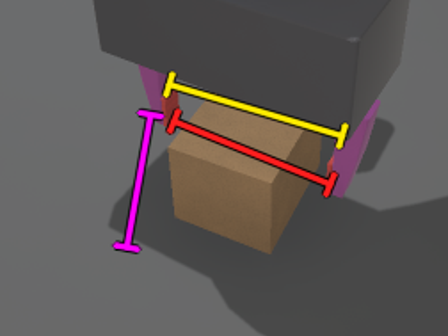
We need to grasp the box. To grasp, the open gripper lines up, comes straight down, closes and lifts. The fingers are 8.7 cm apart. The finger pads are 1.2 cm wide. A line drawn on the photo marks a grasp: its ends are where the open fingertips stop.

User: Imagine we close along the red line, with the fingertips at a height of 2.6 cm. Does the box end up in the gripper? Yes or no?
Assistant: Yes
